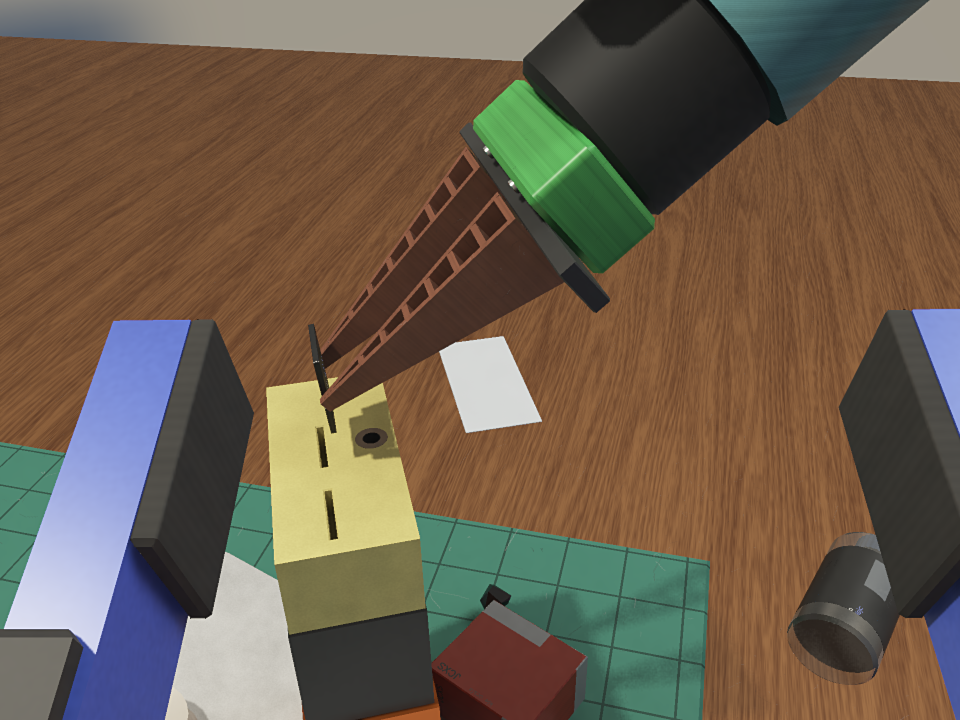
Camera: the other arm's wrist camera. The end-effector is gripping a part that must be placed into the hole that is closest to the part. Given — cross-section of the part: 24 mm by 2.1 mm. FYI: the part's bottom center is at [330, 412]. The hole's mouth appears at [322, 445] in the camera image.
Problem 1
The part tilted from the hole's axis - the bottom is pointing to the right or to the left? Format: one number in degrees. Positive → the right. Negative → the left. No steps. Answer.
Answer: 4.6
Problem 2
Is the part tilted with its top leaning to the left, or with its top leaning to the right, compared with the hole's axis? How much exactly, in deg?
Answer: 4.6° left
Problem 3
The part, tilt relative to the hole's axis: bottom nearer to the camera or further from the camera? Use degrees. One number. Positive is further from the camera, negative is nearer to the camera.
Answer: 2.2
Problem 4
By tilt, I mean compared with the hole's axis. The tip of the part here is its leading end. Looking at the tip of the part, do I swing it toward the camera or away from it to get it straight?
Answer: Toward
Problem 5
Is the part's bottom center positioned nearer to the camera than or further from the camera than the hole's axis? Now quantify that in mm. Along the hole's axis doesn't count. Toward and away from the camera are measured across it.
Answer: 0.4 mm further
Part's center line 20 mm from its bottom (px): [320, 369]
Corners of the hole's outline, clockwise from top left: [316, 426], [323, 425], [328, 466], [321, 467]
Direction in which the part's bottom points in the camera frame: [0.09, 0.80, 0.59]
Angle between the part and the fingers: 55.4°
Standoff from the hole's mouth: 14.2 mm
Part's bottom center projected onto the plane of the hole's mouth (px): [335, 443]
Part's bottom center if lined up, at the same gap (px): [317, 415]
